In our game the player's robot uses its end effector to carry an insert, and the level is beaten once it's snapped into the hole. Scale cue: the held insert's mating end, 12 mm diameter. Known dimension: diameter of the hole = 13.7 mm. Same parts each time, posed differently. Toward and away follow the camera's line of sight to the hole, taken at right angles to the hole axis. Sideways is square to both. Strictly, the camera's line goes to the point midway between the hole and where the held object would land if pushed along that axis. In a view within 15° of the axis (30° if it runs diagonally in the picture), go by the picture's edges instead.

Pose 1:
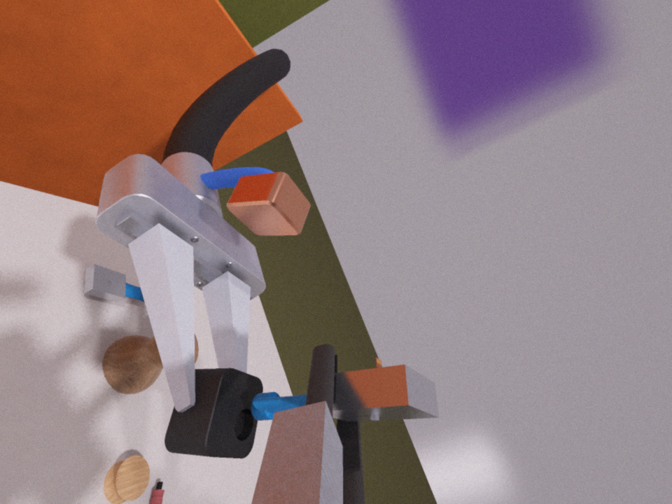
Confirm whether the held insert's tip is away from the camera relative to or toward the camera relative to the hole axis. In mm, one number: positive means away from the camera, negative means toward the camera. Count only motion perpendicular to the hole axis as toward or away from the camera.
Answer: 0.3

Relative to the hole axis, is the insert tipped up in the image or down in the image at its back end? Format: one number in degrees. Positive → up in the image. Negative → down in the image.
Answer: 4

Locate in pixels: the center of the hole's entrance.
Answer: (244, 424)

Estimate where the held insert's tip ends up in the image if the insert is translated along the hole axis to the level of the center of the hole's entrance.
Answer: (247, 406)

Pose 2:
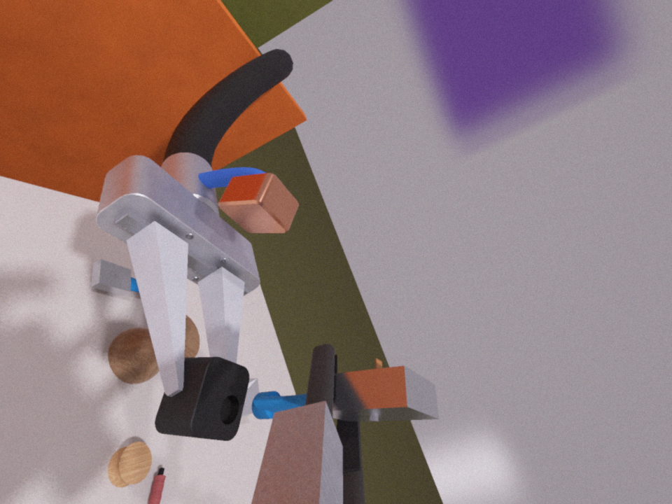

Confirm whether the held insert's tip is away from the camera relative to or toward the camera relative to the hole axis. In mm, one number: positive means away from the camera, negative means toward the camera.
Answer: -2.7

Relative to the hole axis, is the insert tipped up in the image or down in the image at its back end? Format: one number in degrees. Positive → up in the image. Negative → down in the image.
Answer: 5

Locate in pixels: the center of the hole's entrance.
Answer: (229, 409)

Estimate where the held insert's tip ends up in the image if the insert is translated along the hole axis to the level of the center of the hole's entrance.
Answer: (227, 403)

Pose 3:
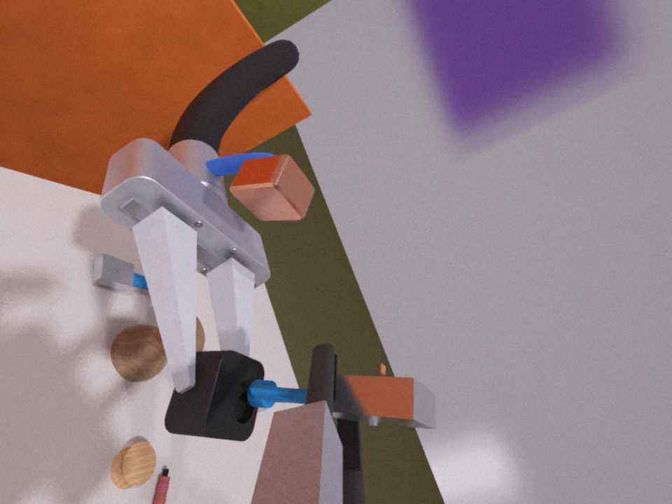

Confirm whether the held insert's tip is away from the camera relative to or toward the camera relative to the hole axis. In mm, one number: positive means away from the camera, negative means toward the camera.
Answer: 1.4

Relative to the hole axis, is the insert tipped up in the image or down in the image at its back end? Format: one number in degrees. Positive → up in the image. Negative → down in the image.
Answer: -2

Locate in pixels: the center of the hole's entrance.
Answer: (244, 407)

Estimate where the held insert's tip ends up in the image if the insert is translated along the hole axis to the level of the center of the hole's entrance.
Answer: (248, 392)

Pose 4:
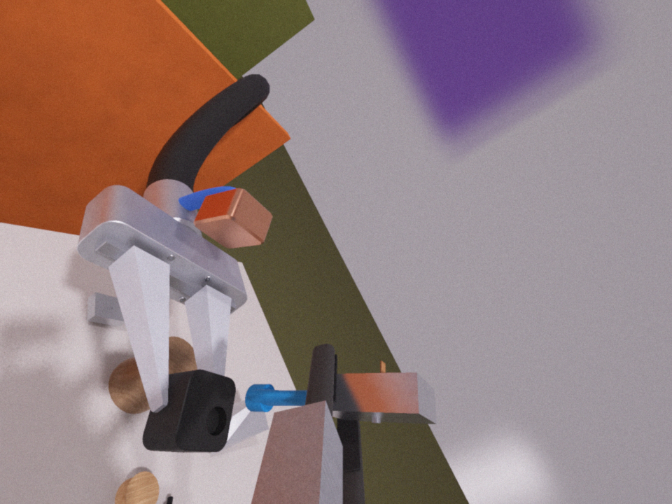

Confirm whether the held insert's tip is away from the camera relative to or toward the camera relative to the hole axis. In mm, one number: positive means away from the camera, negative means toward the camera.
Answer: -8.4

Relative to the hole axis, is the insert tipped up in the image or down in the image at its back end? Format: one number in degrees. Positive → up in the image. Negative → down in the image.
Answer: -5

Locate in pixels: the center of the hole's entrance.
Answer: (216, 420)

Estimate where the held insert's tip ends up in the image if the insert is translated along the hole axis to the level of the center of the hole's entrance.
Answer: (205, 402)

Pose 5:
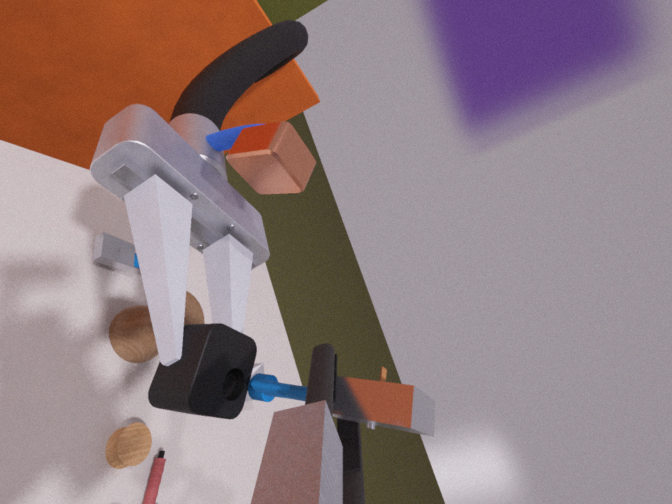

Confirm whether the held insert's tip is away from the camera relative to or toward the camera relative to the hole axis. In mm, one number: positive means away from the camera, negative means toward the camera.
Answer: 15.0

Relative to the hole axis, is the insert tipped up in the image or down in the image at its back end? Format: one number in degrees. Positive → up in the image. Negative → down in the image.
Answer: -3

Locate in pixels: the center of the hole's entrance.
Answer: (233, 384)

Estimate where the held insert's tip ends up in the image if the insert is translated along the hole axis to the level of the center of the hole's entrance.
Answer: (255, 386)

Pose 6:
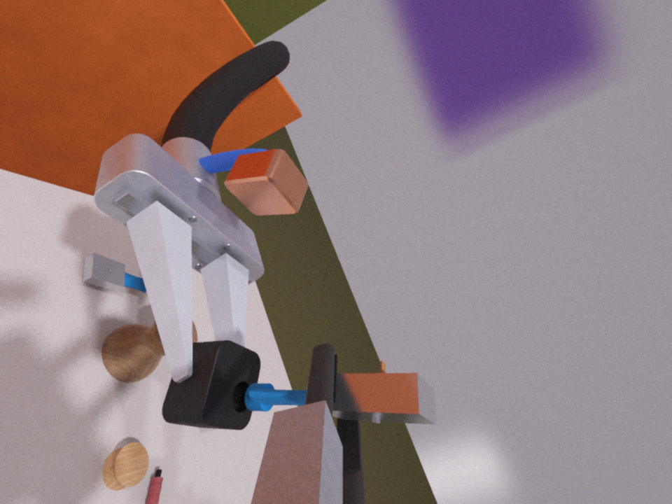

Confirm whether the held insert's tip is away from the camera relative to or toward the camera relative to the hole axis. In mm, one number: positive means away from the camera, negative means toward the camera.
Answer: 0.0

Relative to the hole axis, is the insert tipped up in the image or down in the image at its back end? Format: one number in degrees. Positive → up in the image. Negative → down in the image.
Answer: 0

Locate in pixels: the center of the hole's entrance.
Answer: (241, 396)

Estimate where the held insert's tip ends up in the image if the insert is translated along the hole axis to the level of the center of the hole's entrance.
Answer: (241, 396)

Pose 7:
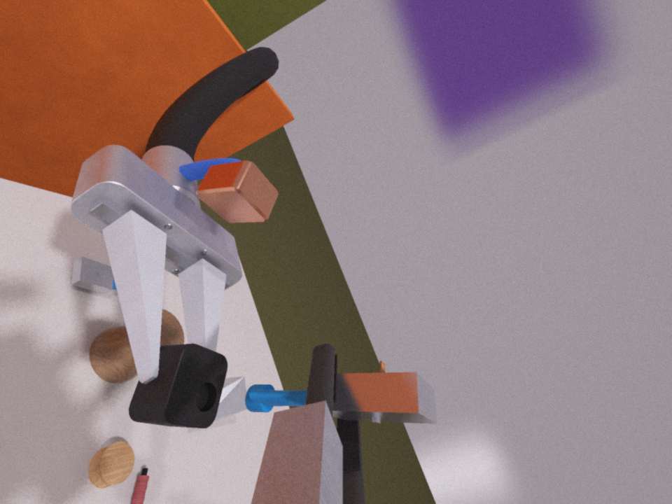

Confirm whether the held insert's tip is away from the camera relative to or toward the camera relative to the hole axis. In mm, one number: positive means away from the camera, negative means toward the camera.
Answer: -0.1

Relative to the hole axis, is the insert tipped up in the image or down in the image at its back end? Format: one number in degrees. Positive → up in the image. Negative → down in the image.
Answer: 0

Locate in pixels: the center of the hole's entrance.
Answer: (206, 396)

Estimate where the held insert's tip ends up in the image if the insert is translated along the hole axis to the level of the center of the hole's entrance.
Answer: (206, 397)
